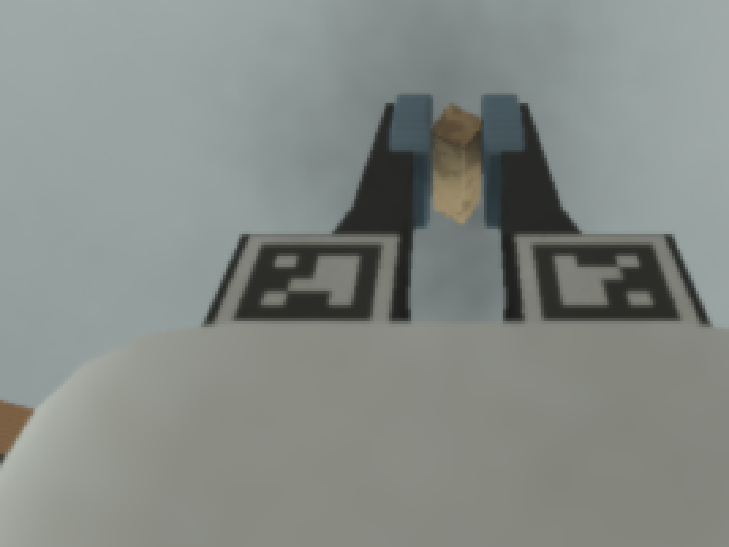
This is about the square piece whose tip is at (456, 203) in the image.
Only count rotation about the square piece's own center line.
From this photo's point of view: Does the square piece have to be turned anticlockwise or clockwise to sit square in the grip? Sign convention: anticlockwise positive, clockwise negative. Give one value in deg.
31.5

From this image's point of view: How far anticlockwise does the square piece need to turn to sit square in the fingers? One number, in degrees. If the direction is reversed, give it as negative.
31.5

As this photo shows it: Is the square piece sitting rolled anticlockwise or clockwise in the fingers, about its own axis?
Clockwise

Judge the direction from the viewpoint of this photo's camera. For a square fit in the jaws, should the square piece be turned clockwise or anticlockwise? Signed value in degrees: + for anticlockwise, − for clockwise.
31.5
